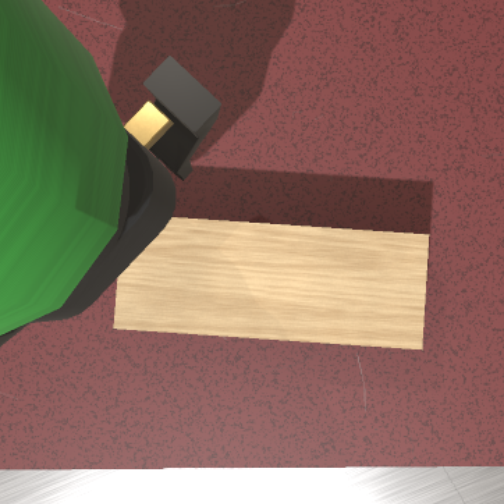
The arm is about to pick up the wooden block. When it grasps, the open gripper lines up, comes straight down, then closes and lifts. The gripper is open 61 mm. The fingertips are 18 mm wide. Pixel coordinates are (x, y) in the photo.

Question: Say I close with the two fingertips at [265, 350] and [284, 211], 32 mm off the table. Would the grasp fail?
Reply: No
